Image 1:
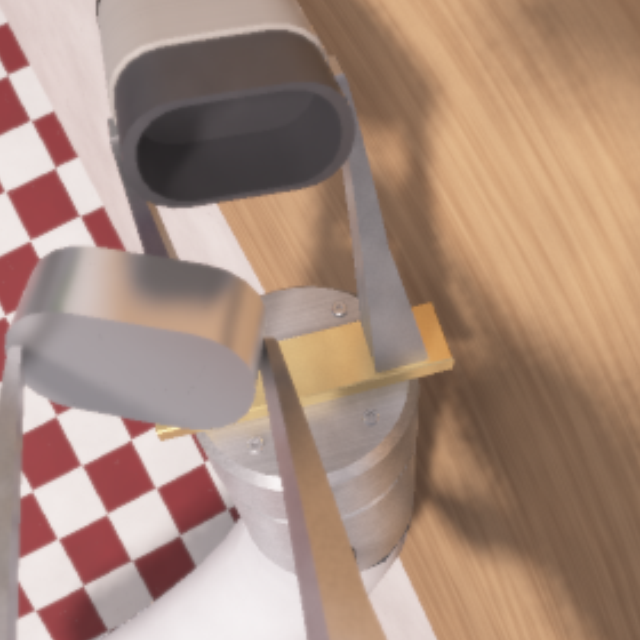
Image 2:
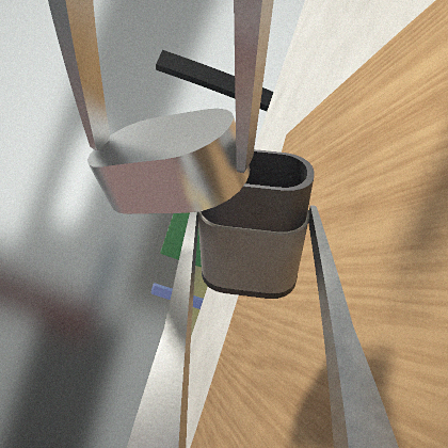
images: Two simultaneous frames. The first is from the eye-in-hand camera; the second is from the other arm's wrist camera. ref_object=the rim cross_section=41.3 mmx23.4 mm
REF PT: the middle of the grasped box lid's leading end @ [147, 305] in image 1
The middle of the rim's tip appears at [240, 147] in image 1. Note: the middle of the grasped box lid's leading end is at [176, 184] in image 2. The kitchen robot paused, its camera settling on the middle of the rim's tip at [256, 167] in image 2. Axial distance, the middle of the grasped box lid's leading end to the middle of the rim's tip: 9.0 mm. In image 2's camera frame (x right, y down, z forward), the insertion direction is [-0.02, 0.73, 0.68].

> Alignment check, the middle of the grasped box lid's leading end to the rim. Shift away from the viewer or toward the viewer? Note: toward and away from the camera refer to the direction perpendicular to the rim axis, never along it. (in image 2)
away
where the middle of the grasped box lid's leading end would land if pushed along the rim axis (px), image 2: [179, 208]
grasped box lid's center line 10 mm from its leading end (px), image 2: [164, 156]

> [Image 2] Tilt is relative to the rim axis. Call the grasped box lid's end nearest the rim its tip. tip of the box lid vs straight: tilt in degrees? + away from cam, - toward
-5°
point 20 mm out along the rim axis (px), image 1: [264, 221]
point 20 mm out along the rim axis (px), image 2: [259, 116]

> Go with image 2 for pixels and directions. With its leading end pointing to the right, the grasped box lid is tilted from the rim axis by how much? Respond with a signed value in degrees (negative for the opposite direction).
17

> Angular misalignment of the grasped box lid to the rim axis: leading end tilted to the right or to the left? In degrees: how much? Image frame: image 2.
17 deg right

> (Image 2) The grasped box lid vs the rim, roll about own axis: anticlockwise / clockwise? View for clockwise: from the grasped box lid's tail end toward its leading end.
clockwise

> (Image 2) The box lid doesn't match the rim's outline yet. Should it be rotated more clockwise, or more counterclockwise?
It should be rotated more counterclockwise.
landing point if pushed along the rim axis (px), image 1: [142, 272]
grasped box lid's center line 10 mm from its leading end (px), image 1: [135, 345]
